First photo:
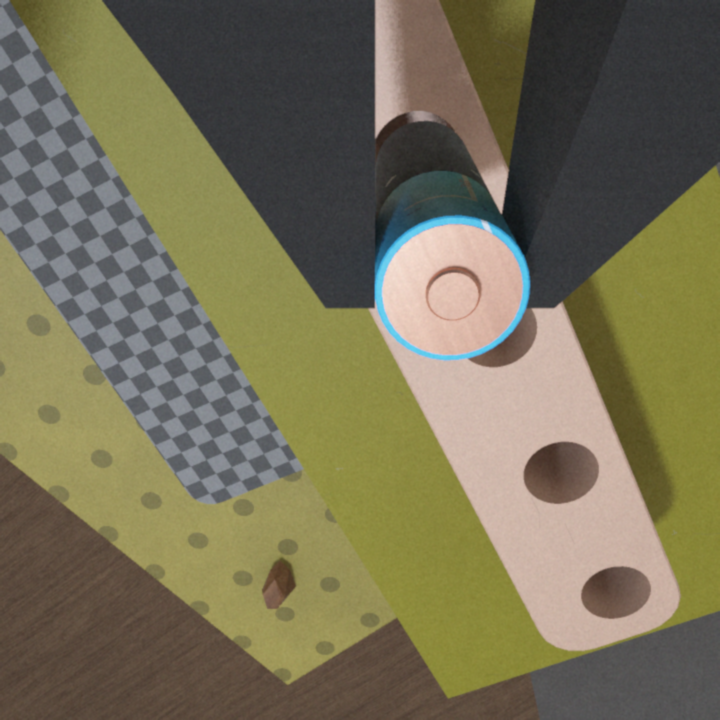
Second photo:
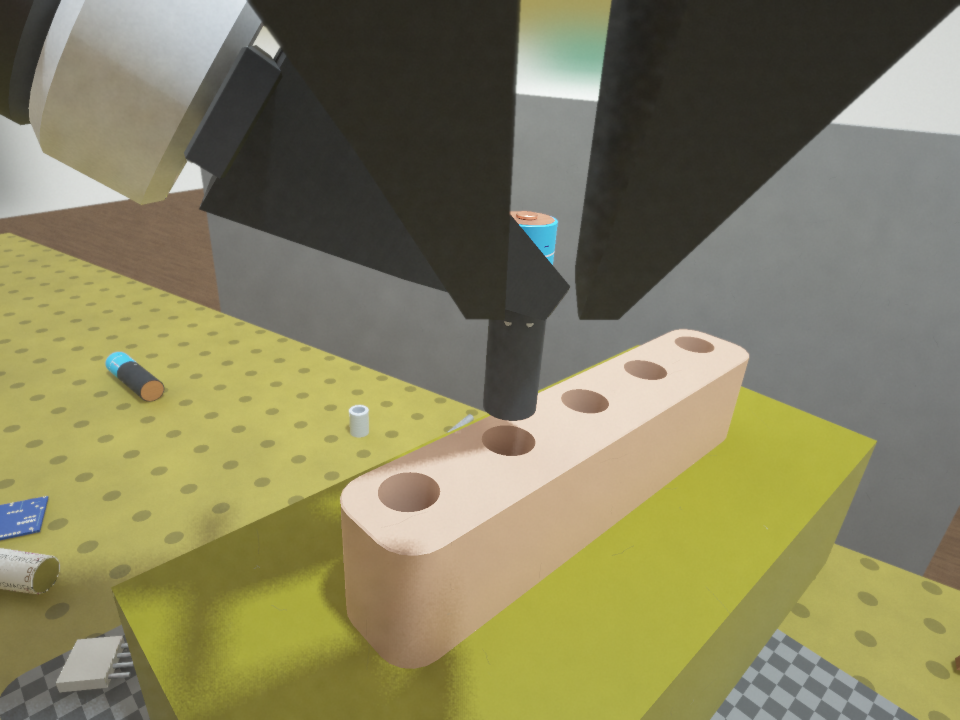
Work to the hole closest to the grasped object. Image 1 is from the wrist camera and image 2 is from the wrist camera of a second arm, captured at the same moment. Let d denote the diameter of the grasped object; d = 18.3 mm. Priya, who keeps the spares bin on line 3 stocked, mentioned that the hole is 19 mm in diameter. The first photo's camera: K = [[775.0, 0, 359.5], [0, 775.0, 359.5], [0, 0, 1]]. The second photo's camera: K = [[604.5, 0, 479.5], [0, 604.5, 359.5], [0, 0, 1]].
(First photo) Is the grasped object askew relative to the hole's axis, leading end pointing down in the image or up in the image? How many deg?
0.0°

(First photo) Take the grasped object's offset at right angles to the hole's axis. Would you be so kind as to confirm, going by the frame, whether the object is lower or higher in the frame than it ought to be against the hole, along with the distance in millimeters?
Higher, 0.6 mm
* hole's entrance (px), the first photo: (416, 158)
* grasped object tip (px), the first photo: (422, 169)
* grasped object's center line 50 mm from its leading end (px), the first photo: (442, 251)
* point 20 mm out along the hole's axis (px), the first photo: (421, 180)
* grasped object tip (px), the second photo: (509, 407)
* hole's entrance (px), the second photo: (508, 440)
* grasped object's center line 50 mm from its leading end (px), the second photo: (522, 266)
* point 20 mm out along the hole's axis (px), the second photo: (513, 390)
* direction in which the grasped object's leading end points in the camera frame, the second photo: [-0.06, 0.89, 0.45]
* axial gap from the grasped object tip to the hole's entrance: 13.2 mm
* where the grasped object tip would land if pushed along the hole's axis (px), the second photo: (506, 439)
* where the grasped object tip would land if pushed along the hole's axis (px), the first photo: (419, 155)
